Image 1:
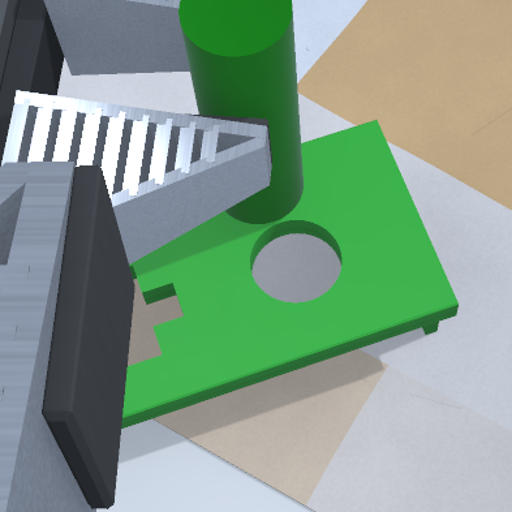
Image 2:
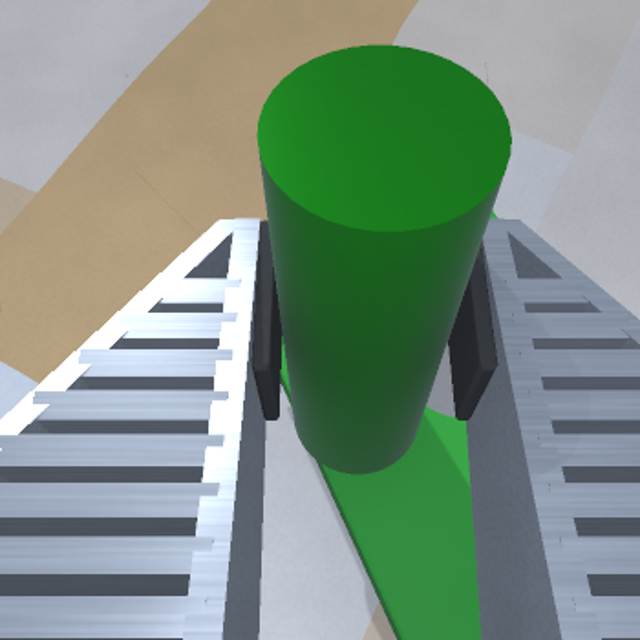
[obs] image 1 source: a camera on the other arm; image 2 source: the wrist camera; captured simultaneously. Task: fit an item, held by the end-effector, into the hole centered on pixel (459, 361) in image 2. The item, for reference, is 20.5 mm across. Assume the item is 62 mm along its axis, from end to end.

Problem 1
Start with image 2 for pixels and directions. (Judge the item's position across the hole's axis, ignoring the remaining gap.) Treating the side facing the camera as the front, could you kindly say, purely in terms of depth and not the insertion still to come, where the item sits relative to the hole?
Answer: In front of it
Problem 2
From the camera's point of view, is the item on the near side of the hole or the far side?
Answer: The near side.
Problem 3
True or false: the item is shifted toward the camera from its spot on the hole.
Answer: True
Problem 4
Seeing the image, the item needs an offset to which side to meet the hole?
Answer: The right
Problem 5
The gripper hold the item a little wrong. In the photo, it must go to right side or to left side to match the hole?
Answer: Right side
